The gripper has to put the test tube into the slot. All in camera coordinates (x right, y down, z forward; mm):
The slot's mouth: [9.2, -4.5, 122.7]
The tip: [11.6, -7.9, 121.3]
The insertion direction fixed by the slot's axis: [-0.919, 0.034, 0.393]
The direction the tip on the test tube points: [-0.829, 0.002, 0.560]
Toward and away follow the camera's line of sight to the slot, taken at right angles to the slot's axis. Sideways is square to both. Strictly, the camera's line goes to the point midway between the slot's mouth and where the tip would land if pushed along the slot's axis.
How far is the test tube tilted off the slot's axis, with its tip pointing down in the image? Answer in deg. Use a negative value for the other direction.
-1

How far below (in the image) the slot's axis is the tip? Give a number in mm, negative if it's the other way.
-3.4

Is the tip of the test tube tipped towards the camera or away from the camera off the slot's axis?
Away
